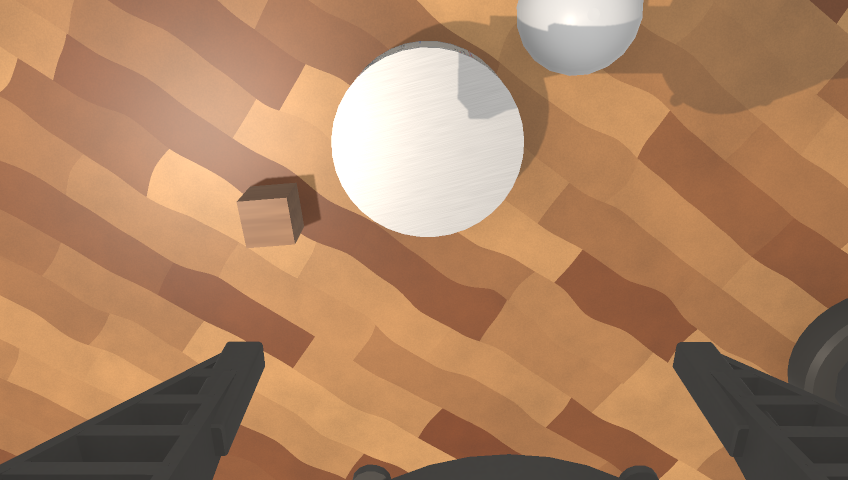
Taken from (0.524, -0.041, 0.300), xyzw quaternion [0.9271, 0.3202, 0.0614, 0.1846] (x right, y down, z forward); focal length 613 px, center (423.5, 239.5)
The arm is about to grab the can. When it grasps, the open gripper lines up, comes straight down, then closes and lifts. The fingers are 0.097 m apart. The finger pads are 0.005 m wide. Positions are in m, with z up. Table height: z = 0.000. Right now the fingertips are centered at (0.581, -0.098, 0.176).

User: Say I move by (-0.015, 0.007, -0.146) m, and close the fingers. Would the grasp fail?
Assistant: No.
